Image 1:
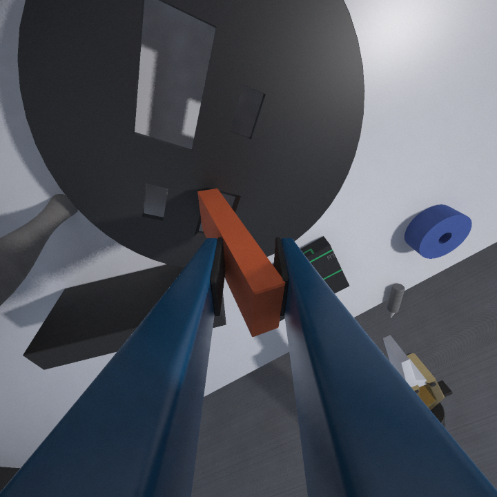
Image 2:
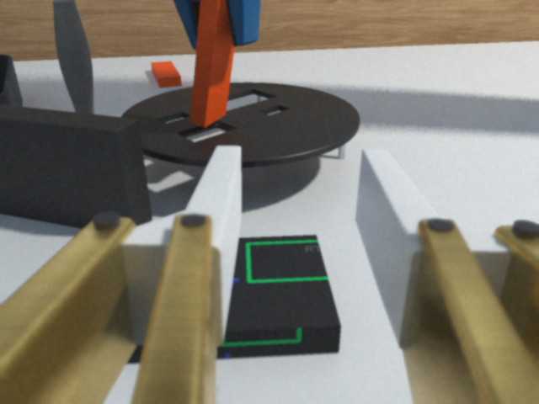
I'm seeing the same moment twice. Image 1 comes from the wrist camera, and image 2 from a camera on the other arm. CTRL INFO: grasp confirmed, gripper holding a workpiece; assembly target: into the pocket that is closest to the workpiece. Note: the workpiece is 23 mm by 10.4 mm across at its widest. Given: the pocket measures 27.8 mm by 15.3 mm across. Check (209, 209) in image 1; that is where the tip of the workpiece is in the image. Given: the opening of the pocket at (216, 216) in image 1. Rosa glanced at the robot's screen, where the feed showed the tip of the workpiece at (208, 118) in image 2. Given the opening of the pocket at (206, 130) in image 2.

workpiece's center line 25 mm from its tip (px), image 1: (223, 233)
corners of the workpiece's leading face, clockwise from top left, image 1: (198, 191), (216, 189), (219, 224), (203, 227)
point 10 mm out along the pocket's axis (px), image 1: (217, 225)
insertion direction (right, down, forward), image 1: [-0.16, -0.58, 0.79]
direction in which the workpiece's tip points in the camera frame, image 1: [-0.38, -0.58, 0.72]
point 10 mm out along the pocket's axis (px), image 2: (205, 114)
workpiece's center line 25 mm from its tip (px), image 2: (212, 79)
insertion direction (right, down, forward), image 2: [0.01, 0.88, 0.48]
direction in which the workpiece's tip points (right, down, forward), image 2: [-0.17, 0.79, 0.59]
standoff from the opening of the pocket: 4.5 mm
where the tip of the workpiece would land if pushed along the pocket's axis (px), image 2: (208, 125)
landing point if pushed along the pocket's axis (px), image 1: (209, 205)

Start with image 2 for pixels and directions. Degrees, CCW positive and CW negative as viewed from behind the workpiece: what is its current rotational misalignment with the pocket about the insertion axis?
19.2°

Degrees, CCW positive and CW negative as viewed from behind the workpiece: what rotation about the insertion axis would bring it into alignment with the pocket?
-19.2°

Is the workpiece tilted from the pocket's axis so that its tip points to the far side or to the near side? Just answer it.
far side

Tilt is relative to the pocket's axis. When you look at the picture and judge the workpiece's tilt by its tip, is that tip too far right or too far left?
The tip is too far left.

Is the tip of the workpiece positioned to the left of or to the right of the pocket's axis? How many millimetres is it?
1.2 mm right

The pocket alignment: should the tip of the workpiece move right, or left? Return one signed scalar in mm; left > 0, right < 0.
1.2

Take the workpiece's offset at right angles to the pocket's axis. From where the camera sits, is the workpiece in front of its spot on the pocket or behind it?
behind

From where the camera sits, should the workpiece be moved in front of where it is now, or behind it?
in front
